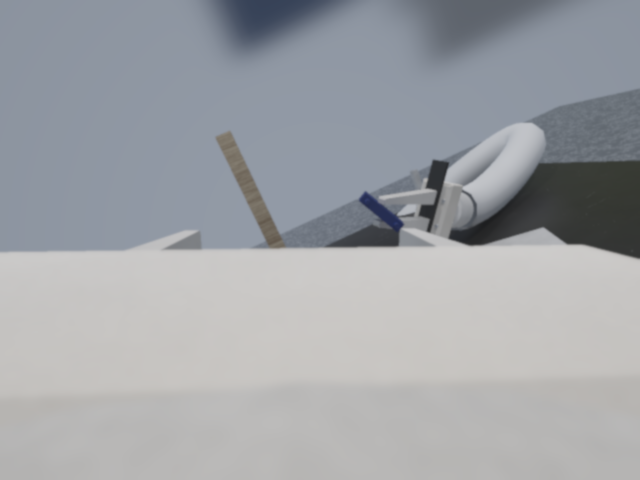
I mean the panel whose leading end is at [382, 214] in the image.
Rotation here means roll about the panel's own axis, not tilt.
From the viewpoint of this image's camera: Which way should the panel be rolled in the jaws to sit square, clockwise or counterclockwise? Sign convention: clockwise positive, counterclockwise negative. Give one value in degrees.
-29

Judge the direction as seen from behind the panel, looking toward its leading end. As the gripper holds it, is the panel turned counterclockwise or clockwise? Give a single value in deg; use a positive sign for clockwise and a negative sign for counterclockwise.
-29

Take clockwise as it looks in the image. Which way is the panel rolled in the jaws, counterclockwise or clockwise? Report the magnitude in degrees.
29° clockwise

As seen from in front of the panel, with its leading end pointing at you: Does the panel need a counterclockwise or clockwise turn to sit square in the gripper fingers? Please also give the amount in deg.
29° counterclockwise
